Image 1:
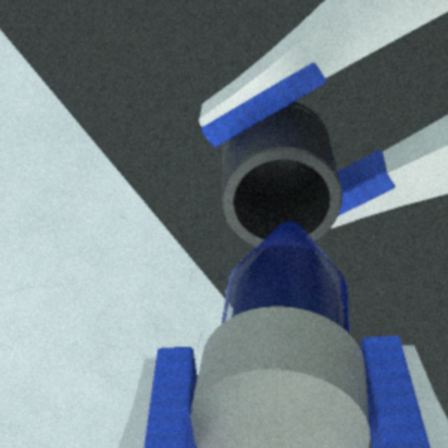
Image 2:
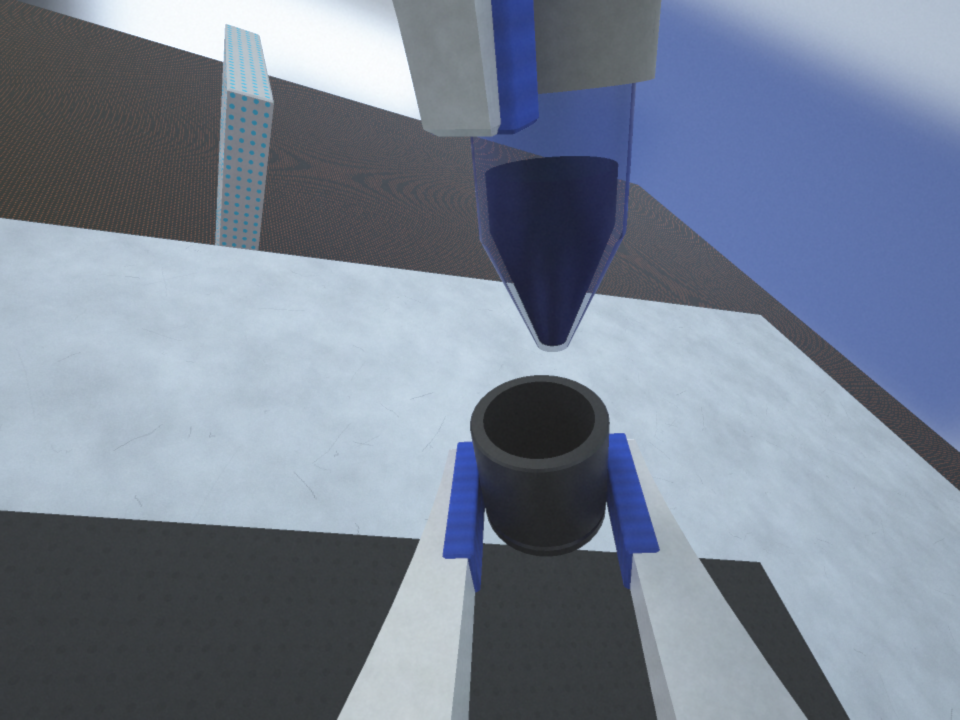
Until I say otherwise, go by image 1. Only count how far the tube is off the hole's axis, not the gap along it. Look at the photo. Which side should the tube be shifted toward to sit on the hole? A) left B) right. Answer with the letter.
A
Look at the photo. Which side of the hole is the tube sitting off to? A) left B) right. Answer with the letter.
B
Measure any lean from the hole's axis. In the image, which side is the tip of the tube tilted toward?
Right
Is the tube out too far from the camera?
No
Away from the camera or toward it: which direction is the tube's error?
Toward the camera.
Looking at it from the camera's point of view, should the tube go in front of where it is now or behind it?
behind
